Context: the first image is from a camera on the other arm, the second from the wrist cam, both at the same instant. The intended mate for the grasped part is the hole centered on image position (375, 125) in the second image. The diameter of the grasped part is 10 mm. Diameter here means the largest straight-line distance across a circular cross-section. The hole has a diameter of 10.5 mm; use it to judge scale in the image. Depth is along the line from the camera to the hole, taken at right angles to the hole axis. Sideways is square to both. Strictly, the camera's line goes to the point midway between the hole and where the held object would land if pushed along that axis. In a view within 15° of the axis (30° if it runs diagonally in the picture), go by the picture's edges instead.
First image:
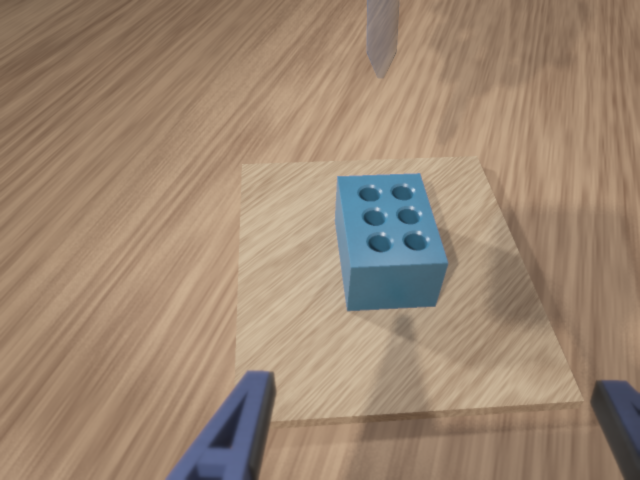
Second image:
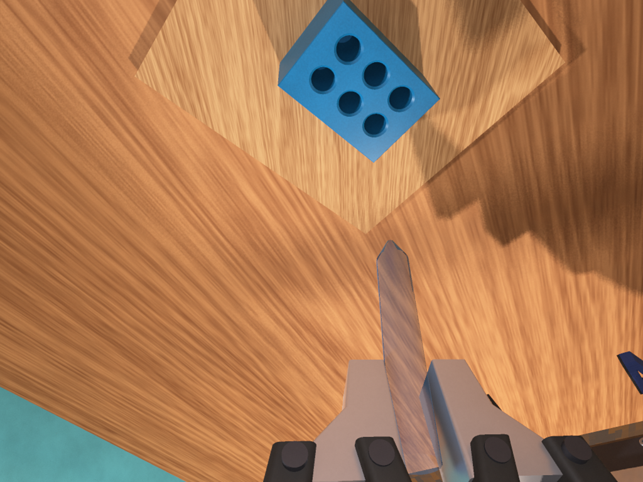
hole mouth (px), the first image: (380, 242)
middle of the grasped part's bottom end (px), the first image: (380, 77)
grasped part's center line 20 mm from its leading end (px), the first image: (382, 17)
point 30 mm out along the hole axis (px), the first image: (387, 192)
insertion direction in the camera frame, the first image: [-0.02, 0.68, 0.73]
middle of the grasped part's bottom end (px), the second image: (390, 242)
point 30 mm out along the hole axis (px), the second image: (386, 156)
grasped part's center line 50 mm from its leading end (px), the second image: (406, 379)
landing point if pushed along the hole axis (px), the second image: (360, 133)
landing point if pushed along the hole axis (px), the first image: (362, 238)
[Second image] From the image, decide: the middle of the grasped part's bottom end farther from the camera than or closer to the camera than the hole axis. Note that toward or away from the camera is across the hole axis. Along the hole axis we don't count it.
farther
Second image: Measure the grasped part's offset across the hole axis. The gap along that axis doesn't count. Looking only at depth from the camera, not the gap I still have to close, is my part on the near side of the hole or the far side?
It's on the far side.
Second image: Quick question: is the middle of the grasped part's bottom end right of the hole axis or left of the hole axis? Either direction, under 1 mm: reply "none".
left
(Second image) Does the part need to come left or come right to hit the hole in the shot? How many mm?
Right, 7.9 mm
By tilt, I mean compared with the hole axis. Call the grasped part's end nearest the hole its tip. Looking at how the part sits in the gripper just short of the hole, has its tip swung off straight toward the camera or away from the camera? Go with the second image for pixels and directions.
Its tip has swung 3° away from the camera.
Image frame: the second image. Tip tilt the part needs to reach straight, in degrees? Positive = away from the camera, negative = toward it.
-3°
